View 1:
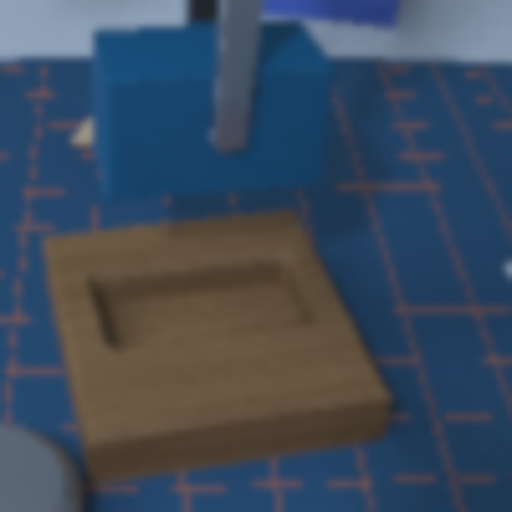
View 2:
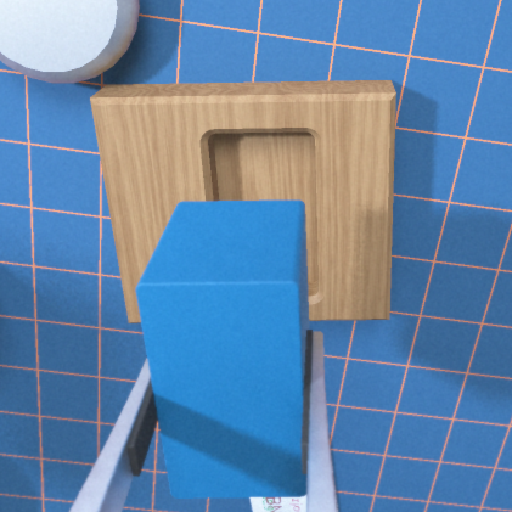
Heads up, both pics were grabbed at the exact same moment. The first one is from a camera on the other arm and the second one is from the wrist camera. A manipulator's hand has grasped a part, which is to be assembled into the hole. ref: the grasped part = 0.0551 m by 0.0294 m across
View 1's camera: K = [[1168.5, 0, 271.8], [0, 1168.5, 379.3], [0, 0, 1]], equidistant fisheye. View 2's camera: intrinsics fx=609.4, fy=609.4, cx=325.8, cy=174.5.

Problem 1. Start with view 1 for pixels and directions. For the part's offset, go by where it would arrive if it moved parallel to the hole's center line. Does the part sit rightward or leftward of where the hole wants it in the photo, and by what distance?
Leftward, 1 mm
